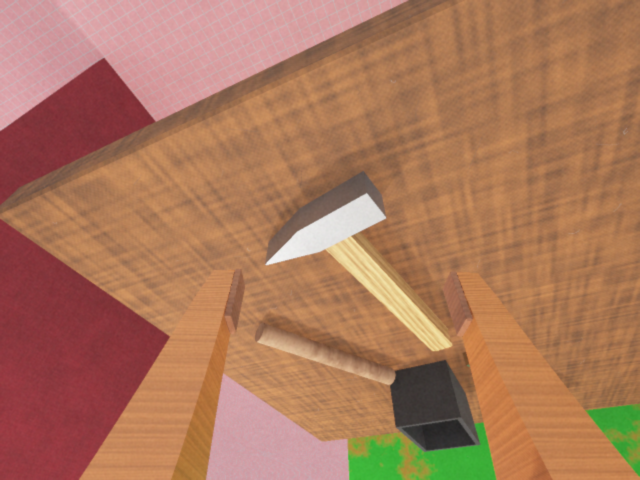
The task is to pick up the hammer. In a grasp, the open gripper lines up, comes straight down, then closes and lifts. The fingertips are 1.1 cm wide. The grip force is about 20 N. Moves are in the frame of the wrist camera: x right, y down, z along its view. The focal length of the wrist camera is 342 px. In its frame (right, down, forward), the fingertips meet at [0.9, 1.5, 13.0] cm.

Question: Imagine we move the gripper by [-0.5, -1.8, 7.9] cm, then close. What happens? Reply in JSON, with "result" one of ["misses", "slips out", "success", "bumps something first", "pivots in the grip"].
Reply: {"result": "success"}

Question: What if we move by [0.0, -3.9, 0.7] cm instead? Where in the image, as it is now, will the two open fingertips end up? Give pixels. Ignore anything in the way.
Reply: [247, 178] and [439, 181]
